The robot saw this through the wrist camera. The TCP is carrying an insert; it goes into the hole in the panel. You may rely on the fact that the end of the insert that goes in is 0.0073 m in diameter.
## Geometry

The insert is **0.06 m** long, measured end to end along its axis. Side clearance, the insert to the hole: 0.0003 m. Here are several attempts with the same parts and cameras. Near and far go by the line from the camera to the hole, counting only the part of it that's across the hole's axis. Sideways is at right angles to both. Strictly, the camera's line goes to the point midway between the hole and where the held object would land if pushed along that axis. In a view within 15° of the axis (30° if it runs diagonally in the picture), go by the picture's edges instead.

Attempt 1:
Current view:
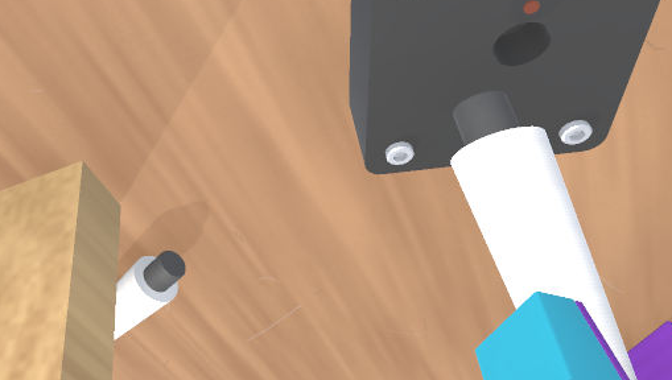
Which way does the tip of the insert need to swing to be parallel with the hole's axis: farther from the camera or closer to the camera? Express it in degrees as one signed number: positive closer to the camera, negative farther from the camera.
-21
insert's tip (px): (478, 103)

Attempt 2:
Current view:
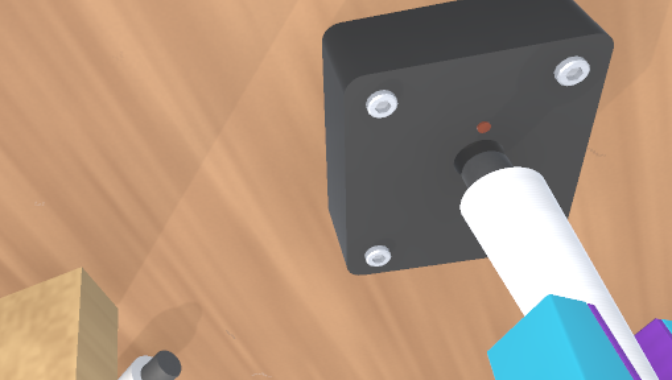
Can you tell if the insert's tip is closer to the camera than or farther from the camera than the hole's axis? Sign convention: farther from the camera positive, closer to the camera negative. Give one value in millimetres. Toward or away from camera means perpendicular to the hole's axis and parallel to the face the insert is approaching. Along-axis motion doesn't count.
0.0
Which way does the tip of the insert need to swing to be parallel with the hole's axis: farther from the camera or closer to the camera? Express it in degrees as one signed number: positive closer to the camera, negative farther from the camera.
0
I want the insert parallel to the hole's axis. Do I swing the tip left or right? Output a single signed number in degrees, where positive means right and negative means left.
0
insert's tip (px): (484, 167)

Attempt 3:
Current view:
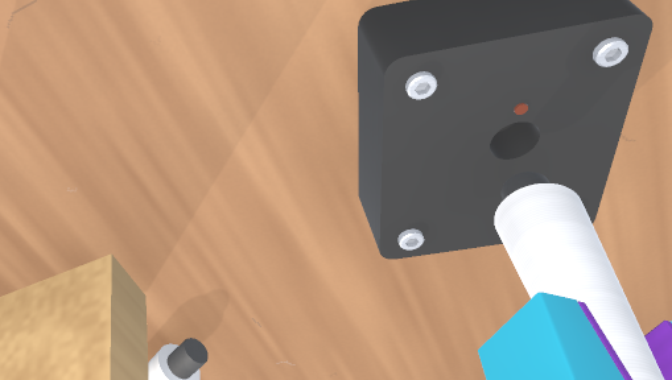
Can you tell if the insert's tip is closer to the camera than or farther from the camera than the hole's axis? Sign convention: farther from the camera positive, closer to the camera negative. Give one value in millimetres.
4.8
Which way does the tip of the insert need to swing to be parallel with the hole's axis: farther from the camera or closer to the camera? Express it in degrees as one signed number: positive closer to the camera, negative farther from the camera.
11
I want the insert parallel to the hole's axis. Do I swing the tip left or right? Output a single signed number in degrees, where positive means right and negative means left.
-4
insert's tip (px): (525, 189)

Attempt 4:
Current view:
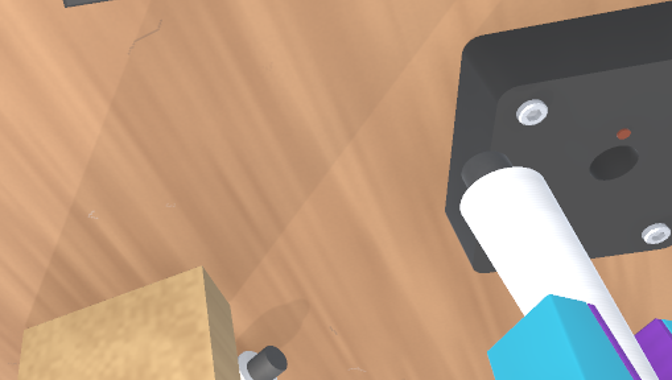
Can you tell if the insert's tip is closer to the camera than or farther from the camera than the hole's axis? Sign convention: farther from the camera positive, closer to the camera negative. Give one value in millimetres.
-22.7
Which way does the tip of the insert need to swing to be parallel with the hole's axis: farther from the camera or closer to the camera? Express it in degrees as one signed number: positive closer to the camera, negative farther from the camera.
0
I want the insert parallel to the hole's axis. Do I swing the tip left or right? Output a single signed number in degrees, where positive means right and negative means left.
0
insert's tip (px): (484, 167)

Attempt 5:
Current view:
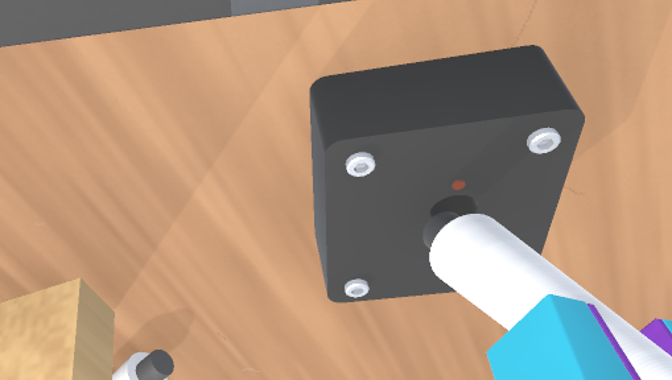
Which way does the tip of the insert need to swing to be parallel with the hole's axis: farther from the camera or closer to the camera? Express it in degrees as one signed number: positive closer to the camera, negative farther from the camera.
19
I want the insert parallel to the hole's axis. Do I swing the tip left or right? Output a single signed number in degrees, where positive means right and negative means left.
20
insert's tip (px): (442, 230)
